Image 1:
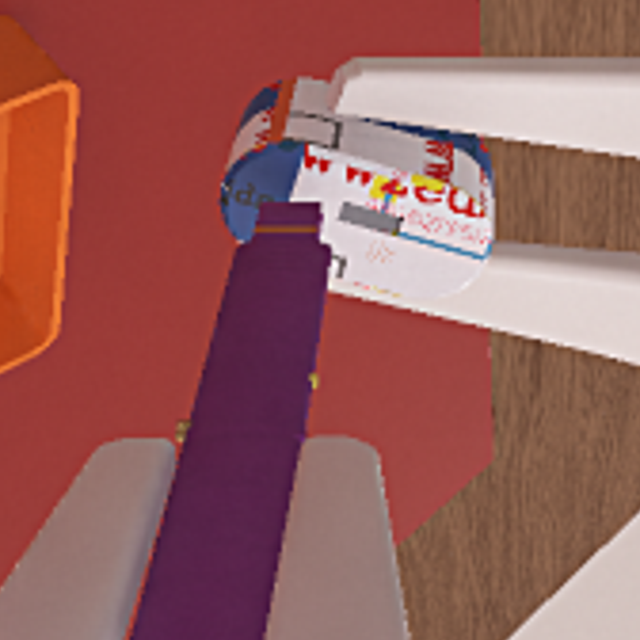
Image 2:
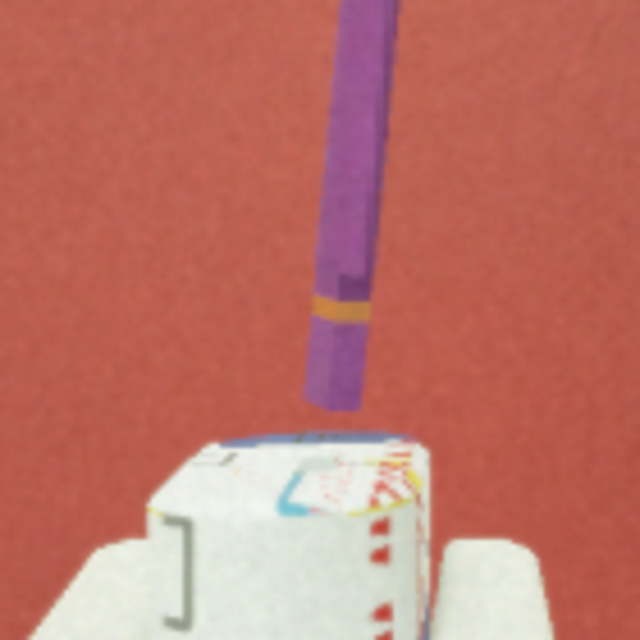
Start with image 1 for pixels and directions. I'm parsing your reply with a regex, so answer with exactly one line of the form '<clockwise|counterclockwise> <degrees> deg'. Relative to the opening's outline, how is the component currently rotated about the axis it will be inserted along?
counterclockwise 19 deg
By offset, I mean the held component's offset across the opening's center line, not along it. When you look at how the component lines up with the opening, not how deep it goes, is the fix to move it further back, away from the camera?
Yes
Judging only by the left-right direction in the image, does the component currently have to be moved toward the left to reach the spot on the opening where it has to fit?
No
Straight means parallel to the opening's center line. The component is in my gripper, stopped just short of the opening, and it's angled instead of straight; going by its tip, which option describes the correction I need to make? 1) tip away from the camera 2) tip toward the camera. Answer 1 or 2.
2
